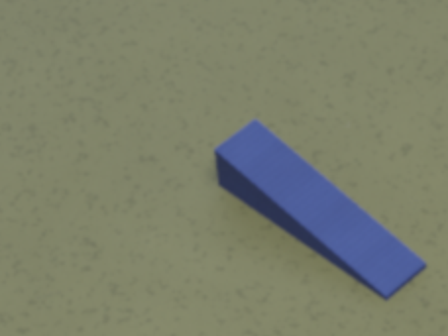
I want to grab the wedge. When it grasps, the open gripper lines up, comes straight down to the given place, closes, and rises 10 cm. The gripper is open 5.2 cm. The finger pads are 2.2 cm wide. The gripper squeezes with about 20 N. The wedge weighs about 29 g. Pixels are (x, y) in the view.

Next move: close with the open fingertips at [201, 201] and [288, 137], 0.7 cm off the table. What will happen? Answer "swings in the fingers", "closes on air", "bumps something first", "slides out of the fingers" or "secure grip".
secure grip
